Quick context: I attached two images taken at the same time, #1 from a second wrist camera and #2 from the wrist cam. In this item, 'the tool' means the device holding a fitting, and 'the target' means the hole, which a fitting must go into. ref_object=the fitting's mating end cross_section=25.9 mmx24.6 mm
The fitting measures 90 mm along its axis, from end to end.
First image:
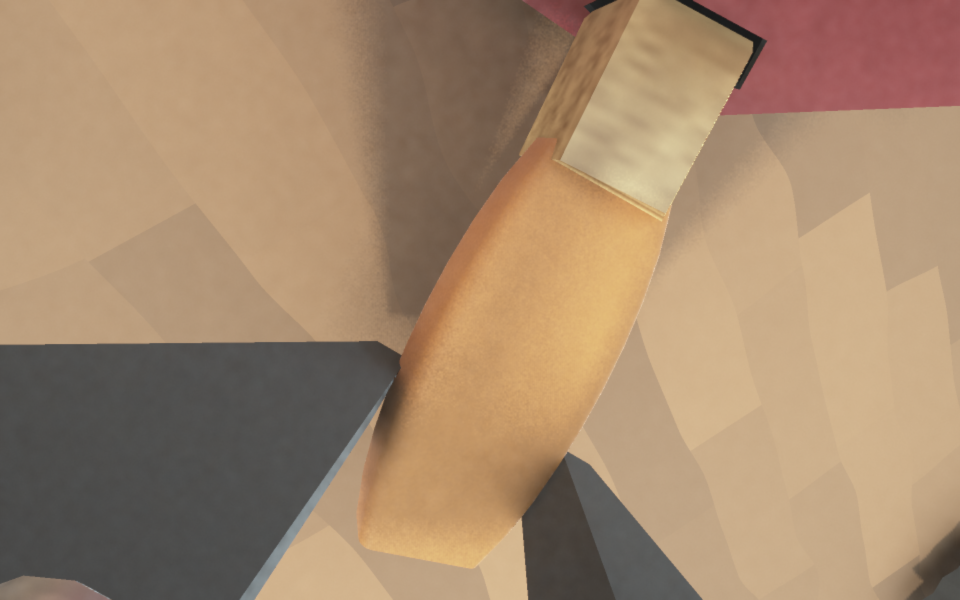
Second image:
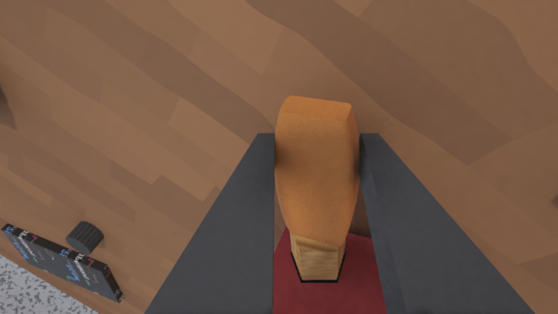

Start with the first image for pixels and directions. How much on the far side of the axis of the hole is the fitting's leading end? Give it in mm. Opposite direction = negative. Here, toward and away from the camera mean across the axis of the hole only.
0.2
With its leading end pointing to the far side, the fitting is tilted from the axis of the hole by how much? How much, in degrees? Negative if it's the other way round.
0
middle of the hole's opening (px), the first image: (673, 39)
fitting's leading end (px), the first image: (671, 40)
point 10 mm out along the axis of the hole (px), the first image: (640, 103)
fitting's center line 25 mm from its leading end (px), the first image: (592, 196)
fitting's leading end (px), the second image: (318, 260)
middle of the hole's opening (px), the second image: (318, 260)
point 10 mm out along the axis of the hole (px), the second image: (318, 248)
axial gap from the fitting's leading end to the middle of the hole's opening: 0.2 mm
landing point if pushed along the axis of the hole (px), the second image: (318, 260)
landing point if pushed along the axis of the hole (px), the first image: (672, 39)
